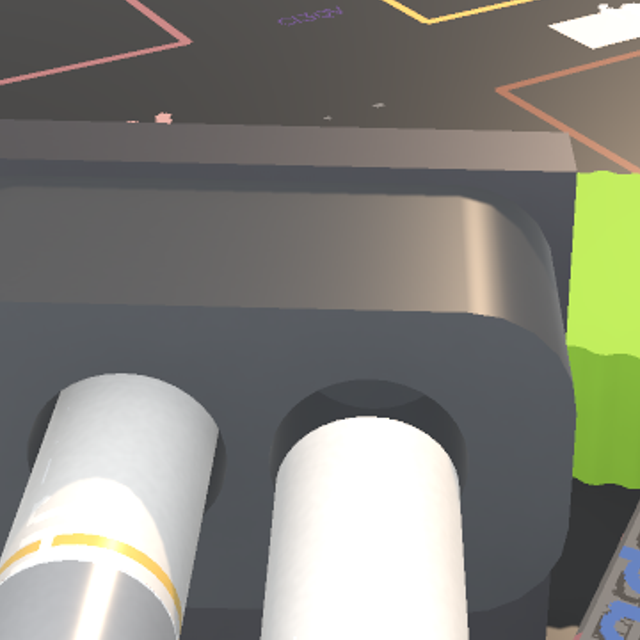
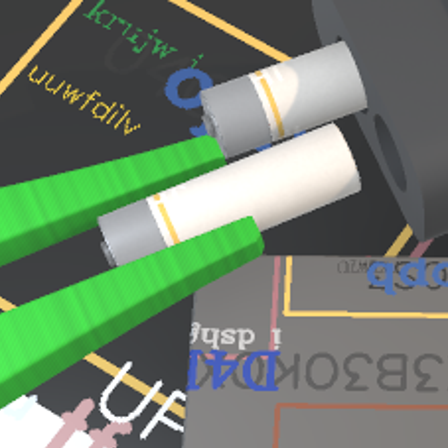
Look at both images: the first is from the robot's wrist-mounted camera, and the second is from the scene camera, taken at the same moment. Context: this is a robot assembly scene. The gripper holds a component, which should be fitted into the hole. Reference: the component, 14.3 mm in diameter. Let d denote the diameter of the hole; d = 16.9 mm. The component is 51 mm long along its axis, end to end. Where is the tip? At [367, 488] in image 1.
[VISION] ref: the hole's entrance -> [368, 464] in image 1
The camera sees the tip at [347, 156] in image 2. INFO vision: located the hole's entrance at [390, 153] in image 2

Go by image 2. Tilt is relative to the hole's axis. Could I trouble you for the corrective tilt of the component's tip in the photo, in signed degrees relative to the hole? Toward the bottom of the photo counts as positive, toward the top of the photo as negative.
+2°
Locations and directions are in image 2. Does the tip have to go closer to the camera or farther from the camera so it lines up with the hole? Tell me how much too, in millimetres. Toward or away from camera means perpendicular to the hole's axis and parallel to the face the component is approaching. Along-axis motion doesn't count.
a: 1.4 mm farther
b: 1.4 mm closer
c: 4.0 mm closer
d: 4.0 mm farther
d
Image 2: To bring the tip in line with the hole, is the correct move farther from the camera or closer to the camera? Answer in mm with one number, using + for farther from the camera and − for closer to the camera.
4.0
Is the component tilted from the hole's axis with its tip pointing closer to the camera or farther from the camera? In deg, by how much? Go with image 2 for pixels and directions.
2° closer
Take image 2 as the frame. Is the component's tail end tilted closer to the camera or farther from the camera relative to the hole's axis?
farther
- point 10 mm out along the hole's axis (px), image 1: [365, 546]
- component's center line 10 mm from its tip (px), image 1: [365, 584]
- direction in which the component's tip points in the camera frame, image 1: [0.00, -0.37, 0.93]
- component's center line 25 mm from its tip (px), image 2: [230, 203]
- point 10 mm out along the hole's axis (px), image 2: [344, 170]
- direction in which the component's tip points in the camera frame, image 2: [0.91, -0.40, 0.13]
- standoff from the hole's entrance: 9.0 mm
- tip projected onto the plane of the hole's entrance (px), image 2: [389, 140]
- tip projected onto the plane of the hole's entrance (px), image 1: [370, 417]
